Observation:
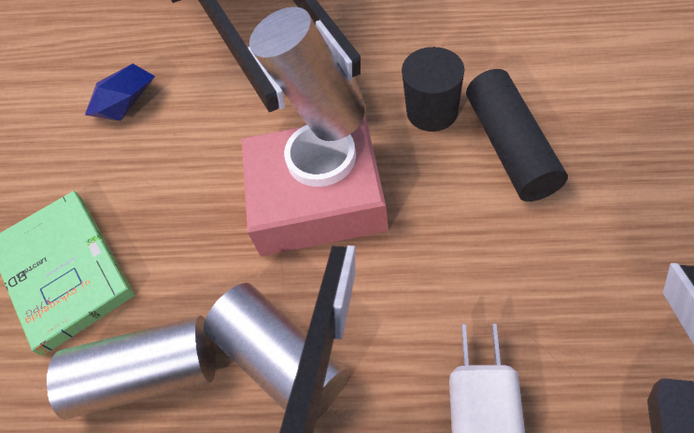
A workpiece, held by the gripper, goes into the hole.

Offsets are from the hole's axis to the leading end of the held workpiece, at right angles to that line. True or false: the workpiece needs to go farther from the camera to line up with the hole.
False
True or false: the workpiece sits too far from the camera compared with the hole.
True
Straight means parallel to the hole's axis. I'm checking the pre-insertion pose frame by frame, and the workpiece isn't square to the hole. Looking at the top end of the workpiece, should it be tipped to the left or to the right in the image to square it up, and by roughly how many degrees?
To the right, about 16.2°
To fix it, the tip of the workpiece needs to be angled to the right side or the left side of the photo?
It needs to be angled to the left side.
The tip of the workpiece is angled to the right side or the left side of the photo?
It is angled to the right side.
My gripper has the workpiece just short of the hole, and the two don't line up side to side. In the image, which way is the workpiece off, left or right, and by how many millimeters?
Right, 12 mm
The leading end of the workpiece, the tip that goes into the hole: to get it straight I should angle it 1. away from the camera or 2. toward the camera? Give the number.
1
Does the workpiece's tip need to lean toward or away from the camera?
It needs to lean away from the camera.
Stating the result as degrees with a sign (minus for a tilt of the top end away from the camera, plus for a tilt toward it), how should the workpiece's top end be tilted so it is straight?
+4.8°
